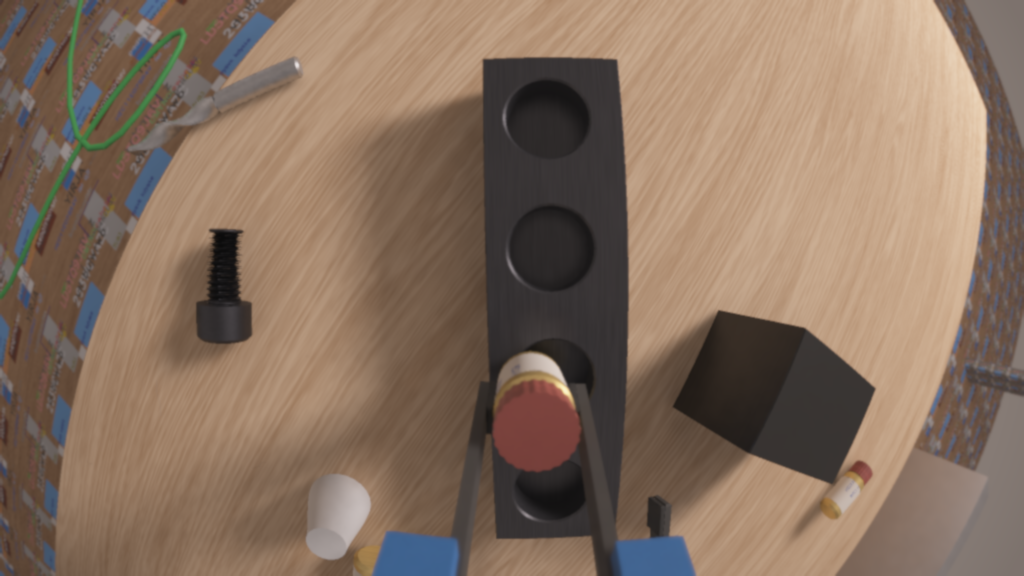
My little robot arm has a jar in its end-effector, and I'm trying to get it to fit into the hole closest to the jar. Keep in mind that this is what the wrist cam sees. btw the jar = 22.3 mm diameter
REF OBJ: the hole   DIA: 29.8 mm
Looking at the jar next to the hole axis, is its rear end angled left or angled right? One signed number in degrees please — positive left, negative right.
-1
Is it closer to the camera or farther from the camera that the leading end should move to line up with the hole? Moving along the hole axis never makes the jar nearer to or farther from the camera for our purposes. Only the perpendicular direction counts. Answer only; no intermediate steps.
Farther
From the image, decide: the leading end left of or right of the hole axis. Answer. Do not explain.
Left
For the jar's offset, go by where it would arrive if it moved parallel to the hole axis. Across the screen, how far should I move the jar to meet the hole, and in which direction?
8 mm to the right
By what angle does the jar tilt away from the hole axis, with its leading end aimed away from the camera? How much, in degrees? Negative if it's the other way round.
3
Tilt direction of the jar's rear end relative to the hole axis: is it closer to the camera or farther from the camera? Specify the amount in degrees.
Closer, 3°
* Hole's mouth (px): [552, 381]
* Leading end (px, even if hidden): [530, 381]
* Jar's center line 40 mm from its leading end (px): [535, 419]
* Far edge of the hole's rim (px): [557, 418]
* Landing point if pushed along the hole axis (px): [530, 380]
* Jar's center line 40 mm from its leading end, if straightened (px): [532, 426]
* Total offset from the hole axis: 0.008 m
